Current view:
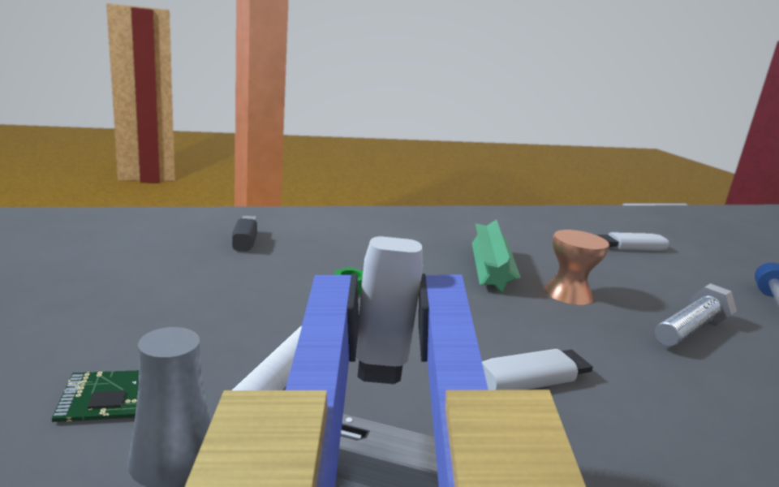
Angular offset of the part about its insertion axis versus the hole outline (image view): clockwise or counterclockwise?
counterclockwise
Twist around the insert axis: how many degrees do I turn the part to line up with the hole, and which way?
14.6°, clockwise
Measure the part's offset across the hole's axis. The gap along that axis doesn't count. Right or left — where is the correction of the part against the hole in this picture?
Left
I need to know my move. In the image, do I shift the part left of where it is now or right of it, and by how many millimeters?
Left of it, 9 mm
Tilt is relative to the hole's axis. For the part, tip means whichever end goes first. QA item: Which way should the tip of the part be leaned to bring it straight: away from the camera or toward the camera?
The tip should be leaned 5.3° toward the camera.
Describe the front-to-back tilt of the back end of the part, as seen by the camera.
Leaning toward the camera
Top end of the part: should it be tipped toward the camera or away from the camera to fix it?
away
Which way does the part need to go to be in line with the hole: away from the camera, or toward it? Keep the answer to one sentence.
It needs to go toward the camera.
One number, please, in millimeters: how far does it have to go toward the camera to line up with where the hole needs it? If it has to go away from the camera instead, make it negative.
+8 mm
